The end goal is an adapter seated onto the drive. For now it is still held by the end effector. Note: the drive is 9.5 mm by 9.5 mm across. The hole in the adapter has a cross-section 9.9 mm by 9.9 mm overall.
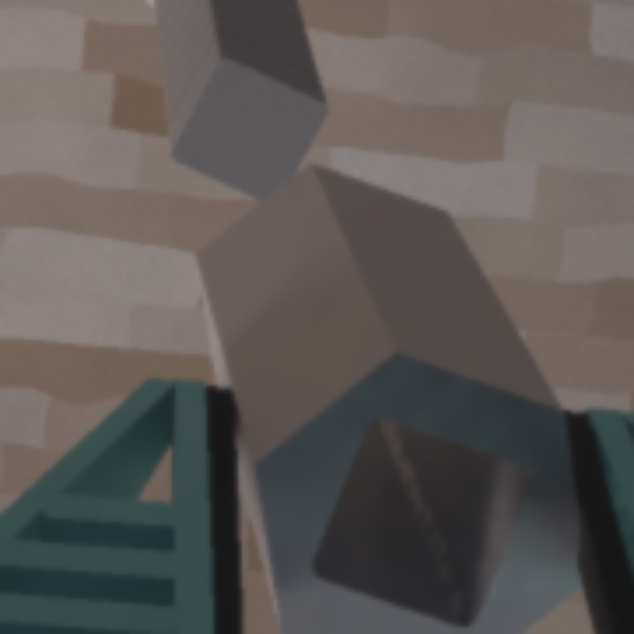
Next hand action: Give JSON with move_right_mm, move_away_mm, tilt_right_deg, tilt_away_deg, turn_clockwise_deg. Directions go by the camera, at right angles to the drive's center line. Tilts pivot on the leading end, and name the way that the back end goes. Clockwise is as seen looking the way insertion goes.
{"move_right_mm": -3.2, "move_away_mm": -2.4, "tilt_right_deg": -4, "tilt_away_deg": 4, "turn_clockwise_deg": 5}

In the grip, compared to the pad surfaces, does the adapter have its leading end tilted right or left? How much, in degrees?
Left, 6°
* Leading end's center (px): (331, 301)
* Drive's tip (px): (249, 132)
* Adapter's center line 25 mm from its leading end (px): (415, 505)
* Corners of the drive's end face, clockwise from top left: (222, 55), (331, 106), (276, 208), (168, 157)
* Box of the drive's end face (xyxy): [168, 55, 331, 208]
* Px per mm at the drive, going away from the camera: 12.0
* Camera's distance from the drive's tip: 17.2 cm
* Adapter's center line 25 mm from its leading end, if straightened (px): (388, 539)
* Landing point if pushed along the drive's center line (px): (296, 152)
